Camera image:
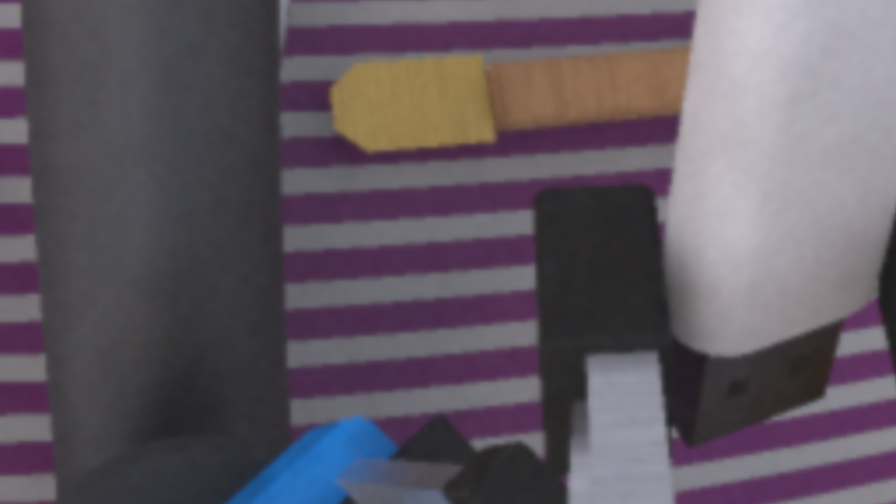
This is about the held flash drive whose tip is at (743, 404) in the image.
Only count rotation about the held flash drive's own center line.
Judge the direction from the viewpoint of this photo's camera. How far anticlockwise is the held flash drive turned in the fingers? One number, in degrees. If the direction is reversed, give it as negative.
25
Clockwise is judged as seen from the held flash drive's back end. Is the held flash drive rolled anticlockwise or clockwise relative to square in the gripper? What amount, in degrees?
25° anticlockwise
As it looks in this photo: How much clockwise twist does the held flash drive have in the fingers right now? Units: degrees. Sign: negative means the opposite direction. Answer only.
-25
